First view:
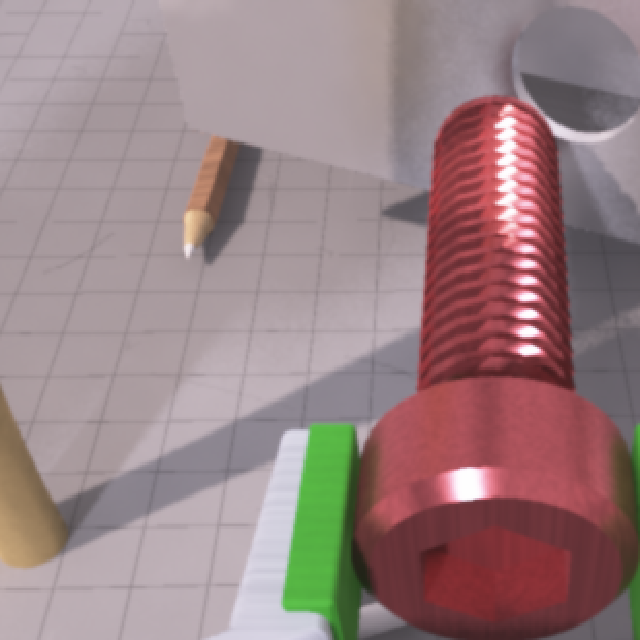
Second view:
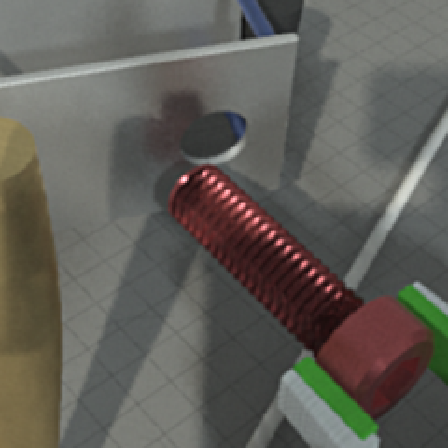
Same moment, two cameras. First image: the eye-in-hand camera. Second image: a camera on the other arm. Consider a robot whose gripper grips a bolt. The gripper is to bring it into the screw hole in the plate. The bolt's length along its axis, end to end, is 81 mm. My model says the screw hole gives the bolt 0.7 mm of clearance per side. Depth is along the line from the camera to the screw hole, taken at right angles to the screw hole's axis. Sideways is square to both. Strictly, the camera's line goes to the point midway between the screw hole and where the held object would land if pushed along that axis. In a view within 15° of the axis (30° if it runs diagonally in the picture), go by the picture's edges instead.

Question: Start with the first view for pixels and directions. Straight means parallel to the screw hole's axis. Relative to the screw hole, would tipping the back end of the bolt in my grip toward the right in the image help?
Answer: No
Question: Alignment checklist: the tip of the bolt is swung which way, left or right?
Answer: left
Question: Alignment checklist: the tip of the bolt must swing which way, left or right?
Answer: right
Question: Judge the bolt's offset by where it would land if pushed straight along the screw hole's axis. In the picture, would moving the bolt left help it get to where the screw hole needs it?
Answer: No
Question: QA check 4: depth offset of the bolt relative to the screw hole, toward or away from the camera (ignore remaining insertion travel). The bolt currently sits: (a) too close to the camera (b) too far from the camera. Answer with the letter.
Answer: b
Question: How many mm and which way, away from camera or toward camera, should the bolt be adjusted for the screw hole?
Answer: 12.6 mm toward the camera.
